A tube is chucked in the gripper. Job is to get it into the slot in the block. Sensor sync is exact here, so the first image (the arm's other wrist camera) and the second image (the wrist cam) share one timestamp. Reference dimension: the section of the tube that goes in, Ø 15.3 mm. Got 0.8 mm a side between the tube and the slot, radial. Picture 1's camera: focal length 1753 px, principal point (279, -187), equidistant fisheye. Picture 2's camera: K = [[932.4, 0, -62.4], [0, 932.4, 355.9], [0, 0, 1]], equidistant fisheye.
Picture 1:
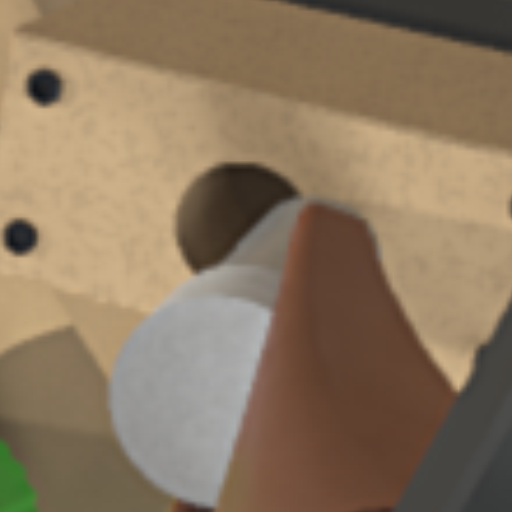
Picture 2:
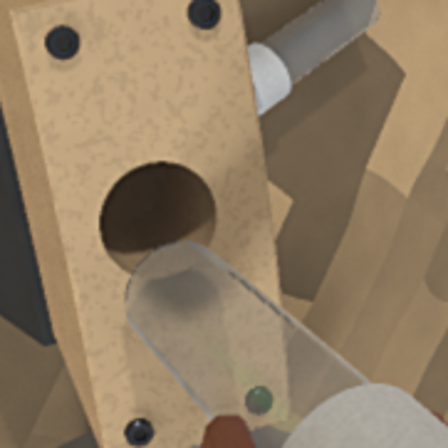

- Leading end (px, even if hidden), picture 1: (316, 260)
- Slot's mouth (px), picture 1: (244, 231)
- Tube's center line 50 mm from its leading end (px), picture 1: (236, 377)
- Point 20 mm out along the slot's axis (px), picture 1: (197, 283)
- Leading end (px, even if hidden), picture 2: (173, 291)
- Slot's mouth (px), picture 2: (158, 221)
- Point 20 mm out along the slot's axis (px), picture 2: (204, 270)
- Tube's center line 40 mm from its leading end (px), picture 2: (321, 438)
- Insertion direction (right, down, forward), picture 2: [-0.05, -0.42, 0.91]
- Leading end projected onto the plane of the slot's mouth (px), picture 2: (167, 284)
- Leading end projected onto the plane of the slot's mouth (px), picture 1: (321, 252)
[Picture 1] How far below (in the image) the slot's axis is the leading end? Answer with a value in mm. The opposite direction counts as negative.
2
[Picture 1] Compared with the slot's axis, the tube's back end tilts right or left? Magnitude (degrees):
Right, 4 degrees
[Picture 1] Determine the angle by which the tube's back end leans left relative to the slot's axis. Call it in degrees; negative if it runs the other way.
-4
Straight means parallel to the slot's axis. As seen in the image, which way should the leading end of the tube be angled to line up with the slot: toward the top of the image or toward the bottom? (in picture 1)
top
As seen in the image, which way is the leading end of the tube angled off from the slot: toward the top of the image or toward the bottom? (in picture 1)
bottom
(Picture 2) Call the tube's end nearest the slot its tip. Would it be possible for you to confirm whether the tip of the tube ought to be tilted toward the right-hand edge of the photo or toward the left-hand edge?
It ought to be tilted toward the right-hand edge.
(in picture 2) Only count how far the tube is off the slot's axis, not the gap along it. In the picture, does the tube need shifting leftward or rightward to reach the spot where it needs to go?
It needs shifting leftward.
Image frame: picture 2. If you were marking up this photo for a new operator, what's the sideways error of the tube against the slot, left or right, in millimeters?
Right, 2 mm
